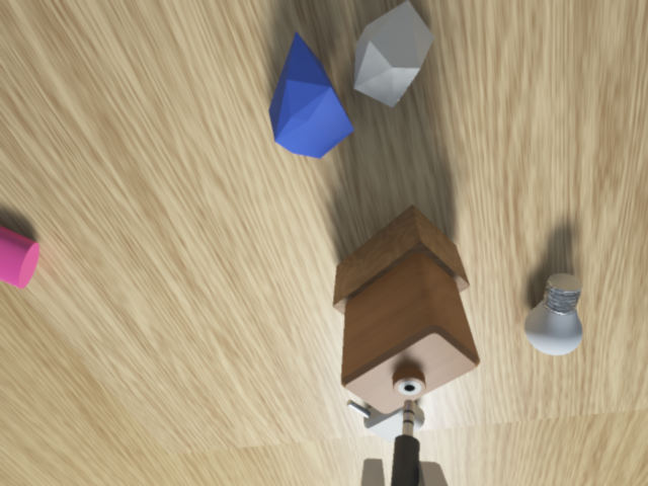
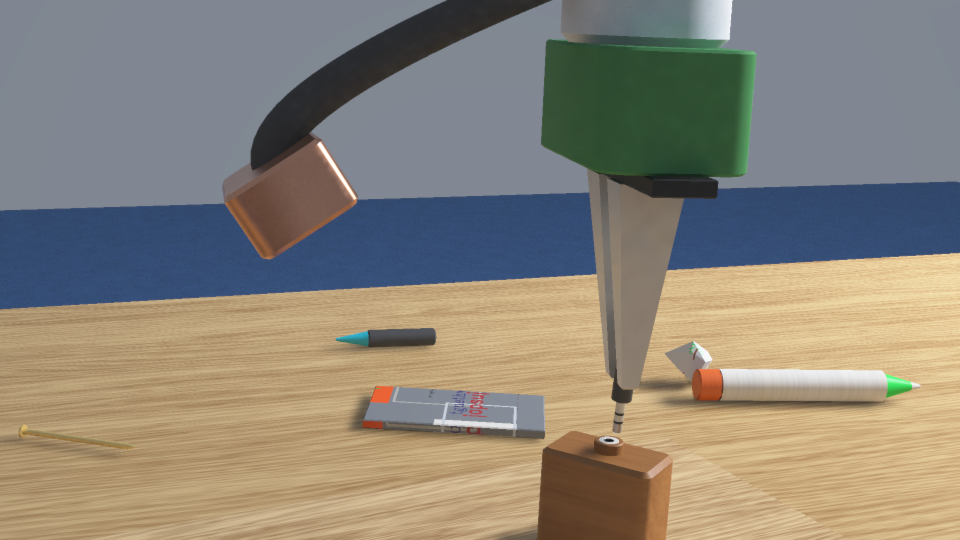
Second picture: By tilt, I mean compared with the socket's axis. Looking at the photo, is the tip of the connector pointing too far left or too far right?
It's pointing too far left.

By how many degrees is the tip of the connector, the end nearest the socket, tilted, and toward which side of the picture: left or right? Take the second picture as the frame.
3° to the left

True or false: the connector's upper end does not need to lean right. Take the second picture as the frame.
true

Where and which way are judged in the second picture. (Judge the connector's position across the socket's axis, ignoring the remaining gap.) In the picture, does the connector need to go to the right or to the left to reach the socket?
It needs to go to the left.

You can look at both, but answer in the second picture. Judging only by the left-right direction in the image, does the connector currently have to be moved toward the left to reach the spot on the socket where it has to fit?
Yes

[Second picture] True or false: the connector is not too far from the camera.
False

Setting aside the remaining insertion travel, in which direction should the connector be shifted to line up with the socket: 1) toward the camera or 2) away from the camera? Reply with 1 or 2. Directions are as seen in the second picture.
1

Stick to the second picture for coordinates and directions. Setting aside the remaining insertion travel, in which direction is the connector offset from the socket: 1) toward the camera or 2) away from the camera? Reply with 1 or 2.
2

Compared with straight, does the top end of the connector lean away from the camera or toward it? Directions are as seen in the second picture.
toward

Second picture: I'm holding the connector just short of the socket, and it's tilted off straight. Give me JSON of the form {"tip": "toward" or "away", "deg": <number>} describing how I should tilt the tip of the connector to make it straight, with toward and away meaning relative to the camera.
{"tip": "toward", "deg": 8}
